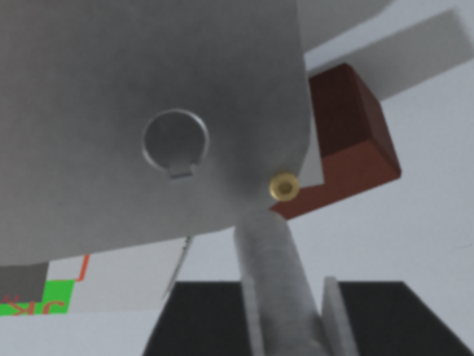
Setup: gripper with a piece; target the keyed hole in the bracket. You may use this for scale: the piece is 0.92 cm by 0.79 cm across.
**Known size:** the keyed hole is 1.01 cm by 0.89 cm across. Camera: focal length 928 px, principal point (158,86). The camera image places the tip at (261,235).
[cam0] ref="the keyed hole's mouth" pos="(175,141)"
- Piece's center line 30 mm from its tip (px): (292,350)
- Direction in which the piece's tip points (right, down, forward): [0.00, -0.25, 0.97]
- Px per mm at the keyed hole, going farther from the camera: 6.6

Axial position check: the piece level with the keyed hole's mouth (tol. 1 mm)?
No
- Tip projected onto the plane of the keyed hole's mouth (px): (254,209)

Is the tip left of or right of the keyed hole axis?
Right

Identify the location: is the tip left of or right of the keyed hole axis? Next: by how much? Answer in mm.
Right, 10 mm

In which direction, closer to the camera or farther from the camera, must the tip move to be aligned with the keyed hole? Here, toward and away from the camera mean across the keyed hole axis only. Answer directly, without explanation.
Closer

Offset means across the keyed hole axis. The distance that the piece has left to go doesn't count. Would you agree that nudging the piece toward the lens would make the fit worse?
No

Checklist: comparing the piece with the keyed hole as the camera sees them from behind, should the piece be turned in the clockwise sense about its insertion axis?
No

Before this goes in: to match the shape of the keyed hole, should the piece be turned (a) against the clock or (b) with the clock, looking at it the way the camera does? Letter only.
a

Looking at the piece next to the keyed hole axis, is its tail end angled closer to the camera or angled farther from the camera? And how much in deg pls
Closer, 1°

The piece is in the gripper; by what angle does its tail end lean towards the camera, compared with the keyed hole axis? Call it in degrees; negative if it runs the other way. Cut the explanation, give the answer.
+1
